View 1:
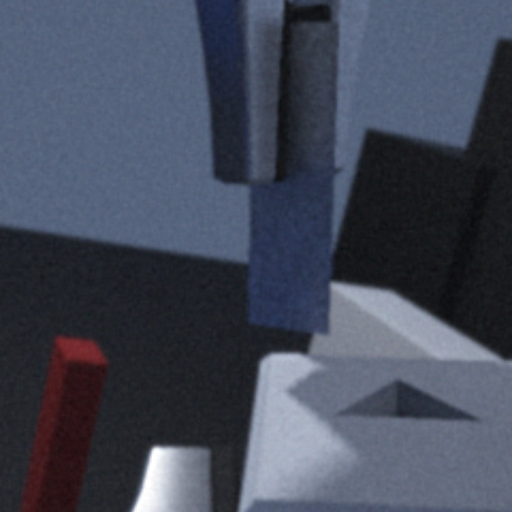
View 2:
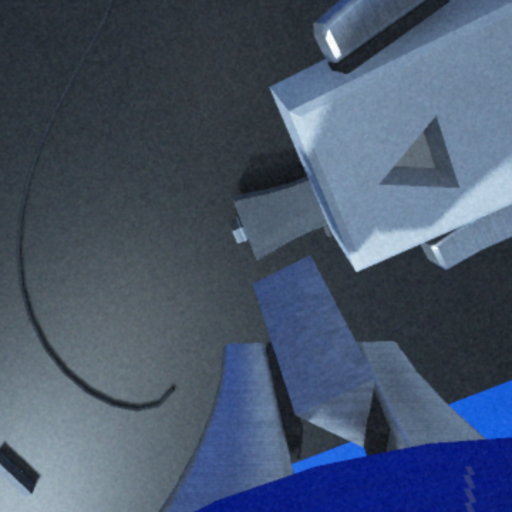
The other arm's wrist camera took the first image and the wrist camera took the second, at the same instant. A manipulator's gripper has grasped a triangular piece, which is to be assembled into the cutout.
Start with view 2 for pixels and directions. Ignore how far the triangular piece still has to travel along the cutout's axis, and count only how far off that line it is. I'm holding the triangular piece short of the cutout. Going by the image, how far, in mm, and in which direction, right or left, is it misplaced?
17.3 mm, left
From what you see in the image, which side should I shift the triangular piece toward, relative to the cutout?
The right
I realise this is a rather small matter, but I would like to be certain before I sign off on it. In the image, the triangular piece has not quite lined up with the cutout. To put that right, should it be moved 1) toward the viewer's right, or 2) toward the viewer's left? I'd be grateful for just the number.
1
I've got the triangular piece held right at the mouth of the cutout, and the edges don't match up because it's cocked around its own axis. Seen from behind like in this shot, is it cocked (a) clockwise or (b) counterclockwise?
a
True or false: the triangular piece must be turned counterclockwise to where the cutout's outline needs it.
True
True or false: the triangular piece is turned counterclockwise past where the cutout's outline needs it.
False
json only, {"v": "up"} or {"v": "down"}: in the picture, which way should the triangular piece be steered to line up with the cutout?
{"v": "up"}
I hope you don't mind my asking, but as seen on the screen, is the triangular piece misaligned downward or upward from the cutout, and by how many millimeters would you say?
Downward, 18.5 mm
